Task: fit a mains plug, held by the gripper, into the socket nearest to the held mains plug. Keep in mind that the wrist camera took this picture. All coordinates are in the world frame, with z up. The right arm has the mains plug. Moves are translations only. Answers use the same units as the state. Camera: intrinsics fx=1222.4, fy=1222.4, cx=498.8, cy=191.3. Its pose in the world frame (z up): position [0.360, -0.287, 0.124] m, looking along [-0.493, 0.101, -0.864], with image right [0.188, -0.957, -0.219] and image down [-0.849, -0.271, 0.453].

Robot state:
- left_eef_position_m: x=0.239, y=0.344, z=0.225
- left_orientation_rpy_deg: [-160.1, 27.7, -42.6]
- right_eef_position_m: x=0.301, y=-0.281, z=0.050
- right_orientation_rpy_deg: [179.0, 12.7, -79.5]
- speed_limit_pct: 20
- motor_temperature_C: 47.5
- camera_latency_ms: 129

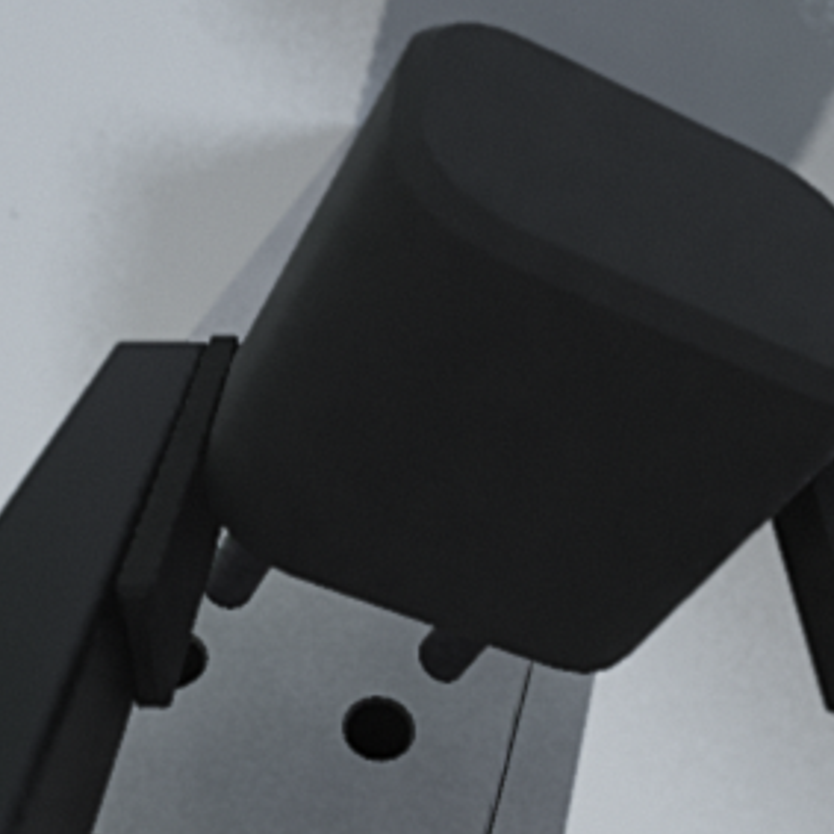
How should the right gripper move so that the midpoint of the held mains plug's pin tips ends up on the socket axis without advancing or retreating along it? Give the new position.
x=0.301, y=-0.277, z=0.050
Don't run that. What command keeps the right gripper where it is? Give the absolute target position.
x=0.301, y=-0.281, z=0.050
